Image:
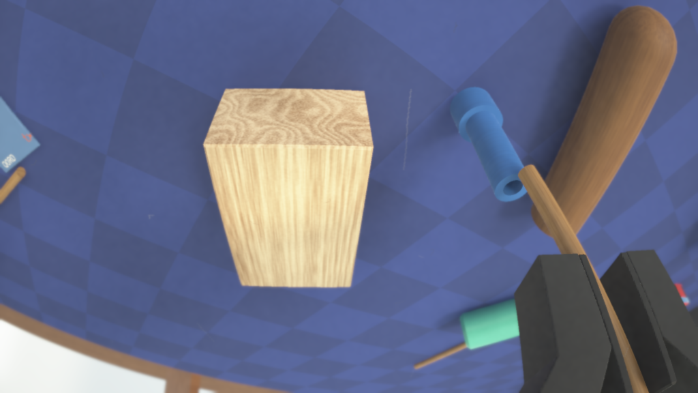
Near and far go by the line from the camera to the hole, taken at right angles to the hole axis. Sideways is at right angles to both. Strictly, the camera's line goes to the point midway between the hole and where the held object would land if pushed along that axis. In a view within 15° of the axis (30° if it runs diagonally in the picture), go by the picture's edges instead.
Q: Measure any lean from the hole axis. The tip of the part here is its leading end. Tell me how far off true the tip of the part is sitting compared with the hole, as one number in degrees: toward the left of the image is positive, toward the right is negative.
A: 3.5°
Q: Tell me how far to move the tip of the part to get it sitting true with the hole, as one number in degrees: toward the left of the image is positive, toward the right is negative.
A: -3.5°
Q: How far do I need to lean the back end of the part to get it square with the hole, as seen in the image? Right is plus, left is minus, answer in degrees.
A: -3.5°
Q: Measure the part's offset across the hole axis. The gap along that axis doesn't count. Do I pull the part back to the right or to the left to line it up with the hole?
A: left
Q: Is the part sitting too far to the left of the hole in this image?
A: No
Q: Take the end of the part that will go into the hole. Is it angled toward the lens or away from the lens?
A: Toward the lens
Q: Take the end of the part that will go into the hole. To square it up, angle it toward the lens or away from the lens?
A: Away from the lens
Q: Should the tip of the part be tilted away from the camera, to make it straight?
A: Yes
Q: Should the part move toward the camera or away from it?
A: away
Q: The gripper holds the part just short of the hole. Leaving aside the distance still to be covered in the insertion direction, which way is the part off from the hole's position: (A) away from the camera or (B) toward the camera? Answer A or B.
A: B
